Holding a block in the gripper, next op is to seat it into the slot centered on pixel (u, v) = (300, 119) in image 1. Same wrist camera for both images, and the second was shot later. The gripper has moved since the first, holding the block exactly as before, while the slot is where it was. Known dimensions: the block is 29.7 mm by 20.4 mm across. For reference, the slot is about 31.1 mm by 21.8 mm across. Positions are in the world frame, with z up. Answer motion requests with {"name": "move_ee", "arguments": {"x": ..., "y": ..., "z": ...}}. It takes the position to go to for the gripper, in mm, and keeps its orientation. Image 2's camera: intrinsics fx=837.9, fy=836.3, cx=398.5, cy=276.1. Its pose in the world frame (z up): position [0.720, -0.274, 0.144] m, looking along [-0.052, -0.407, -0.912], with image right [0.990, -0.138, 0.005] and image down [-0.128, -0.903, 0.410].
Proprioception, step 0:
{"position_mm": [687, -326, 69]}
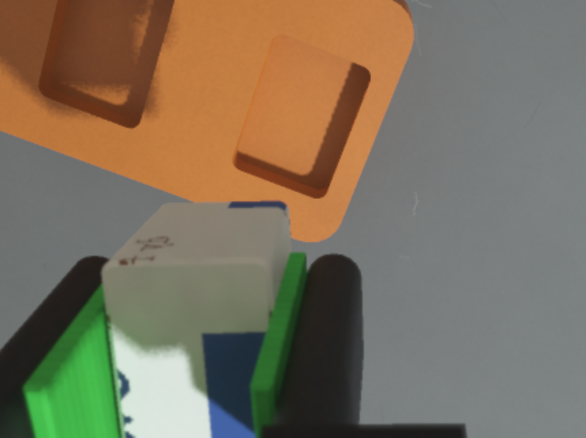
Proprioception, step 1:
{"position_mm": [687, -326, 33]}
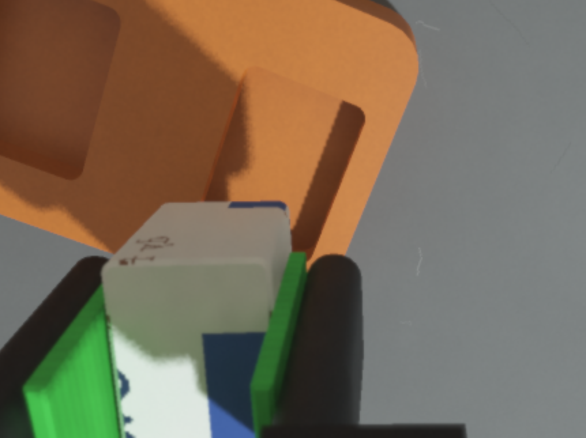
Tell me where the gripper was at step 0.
[687, -326, 69]
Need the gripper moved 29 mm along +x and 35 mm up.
{"name": "move_ee", "arguments": {"x": 716, "y": -326, "z": 68}}
